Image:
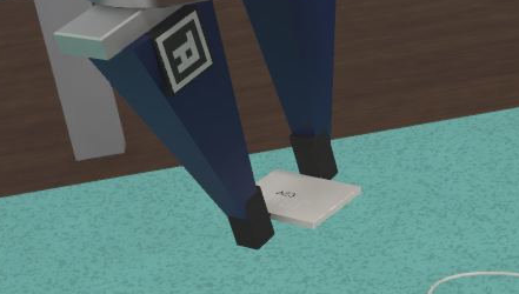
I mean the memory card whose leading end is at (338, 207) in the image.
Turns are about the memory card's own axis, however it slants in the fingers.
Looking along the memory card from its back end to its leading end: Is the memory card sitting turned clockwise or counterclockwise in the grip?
counterclockwise
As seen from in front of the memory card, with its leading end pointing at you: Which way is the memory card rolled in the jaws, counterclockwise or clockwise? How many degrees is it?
clockwise, 9°
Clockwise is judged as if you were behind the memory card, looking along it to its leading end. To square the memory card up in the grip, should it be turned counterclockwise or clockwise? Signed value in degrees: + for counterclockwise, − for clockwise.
-9
